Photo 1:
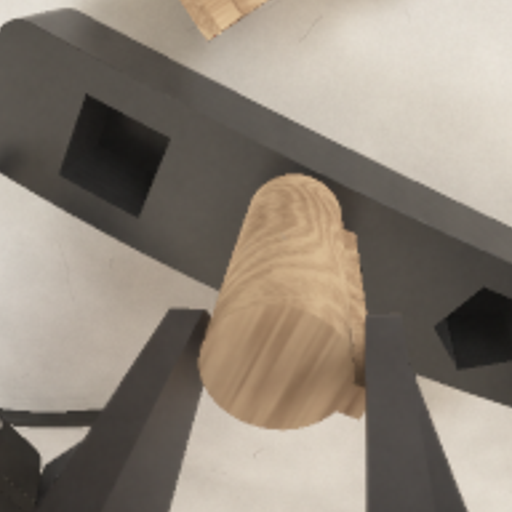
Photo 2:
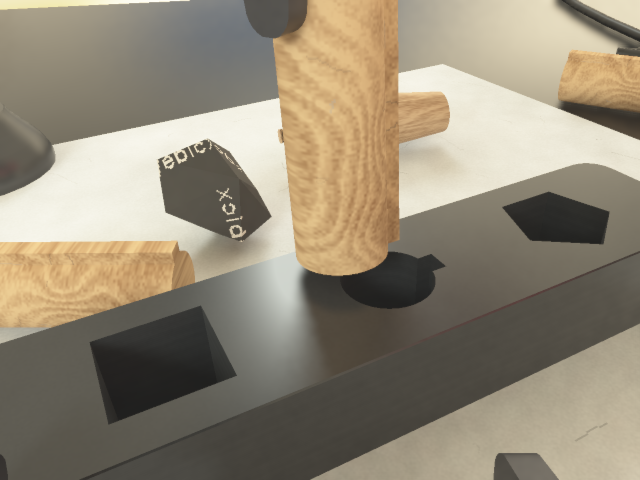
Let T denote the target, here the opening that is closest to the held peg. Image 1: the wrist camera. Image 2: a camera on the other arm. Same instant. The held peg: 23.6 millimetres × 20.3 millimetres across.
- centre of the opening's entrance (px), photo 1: x=305, y=254
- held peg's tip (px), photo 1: x=294, y=219
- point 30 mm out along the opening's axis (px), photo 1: x=292, y=329
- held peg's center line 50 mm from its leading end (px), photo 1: x=279, y=342
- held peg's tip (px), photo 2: x=341, y=251
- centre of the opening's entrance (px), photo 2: x=387, y=278
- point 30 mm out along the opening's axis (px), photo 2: x=391, y=150
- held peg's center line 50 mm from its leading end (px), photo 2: x=326, y=7
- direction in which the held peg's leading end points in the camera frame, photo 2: [0.07, 0.87, 0.48]
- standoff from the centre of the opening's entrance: 4.0 mm
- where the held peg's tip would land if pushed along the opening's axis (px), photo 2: x=342, y=265
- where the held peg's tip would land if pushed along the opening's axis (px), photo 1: x=296, y=211

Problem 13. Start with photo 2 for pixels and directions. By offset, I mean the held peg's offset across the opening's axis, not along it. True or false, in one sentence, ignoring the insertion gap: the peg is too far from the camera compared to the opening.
True, it is too far from the camera.

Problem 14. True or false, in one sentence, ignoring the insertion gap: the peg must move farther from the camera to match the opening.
False, it must not move farther from the camera.

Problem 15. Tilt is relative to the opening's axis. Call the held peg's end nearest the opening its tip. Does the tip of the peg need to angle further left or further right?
Further left

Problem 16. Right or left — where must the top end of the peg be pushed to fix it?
It must be pushed to the right.

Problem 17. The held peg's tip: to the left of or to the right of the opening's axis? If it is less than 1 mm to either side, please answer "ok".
left

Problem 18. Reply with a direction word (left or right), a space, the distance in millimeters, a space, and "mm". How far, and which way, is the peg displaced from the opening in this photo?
left 10.0 mm

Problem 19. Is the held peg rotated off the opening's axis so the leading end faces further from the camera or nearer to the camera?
nearer

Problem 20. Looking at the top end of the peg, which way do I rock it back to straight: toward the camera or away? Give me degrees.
Toward the camera, 5°
